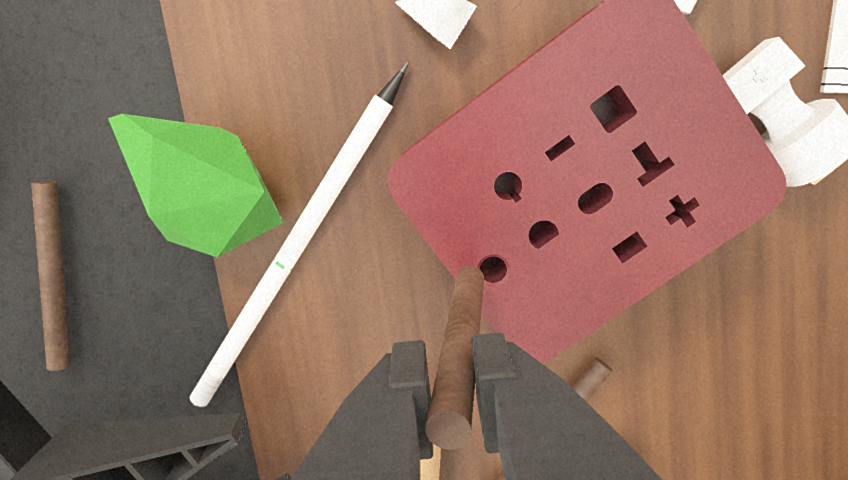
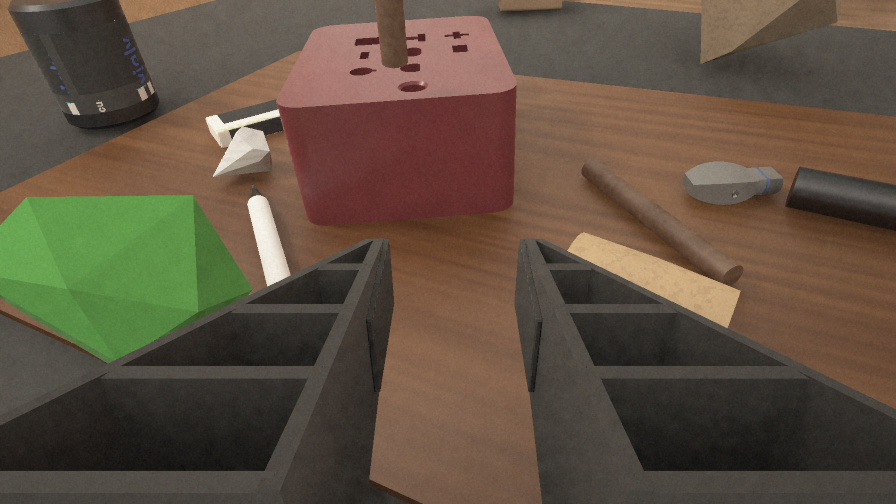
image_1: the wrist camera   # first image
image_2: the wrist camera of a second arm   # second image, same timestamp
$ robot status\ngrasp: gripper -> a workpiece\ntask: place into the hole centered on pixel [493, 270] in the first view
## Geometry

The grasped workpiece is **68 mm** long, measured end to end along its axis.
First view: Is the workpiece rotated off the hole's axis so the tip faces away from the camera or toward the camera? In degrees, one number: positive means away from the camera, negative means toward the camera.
-4
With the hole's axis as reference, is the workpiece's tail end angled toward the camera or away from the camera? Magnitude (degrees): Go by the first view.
away, 4°
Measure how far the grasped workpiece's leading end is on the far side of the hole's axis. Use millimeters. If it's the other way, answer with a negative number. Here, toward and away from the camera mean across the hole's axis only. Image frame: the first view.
-1.9
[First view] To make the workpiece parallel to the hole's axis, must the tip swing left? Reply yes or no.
yes
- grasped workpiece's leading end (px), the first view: (470, 279)
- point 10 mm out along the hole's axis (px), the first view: (496, 279)
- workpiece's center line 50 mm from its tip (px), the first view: (456, 373)
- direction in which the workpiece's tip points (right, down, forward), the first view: [0.12, -0.31, 0.94]
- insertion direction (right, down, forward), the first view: [0.03, -0.21, 0.98]
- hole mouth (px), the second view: (413, 86)
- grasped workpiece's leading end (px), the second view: (394, 62)
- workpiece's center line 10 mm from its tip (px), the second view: (391, 27)
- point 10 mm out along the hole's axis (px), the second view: (409, 53)
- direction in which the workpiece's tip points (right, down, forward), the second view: [0.01, 0.69, 0.72]
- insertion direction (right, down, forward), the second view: [0.05, 0.78, 0.62]
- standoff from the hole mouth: 9.5 mm
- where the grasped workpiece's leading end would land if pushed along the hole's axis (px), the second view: (398, 94)
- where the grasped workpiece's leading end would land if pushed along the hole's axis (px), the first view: (468, 270)
